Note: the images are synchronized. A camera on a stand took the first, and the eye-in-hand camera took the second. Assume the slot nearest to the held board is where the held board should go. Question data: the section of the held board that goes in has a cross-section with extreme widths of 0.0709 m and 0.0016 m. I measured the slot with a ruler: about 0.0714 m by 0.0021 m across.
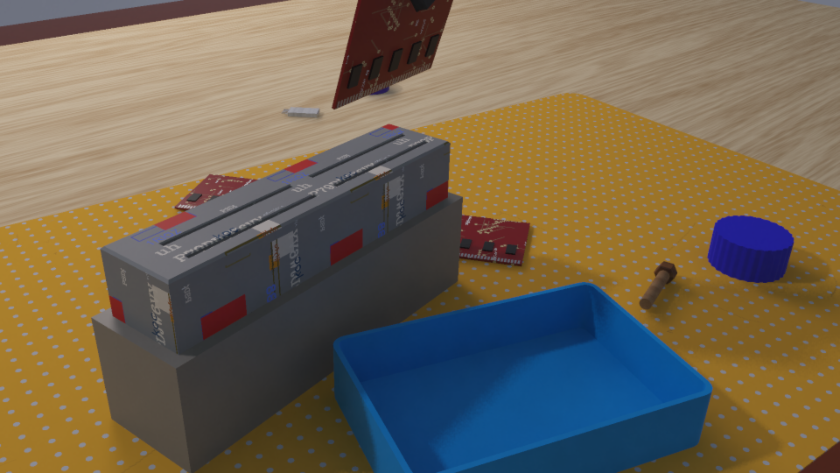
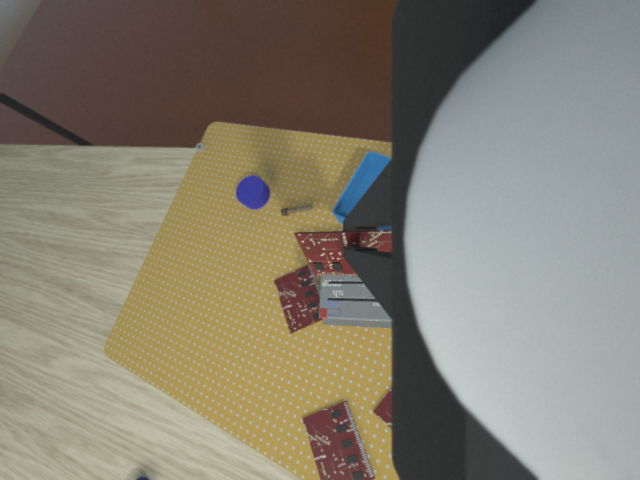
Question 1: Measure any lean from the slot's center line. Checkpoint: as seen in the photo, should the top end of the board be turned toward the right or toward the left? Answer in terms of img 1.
left
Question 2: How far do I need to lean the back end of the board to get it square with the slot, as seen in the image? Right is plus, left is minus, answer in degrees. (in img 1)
-14°
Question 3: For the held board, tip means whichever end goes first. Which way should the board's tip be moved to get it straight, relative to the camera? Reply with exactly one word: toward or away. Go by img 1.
toward
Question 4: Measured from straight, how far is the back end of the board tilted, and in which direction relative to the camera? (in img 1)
14°, toward the camera
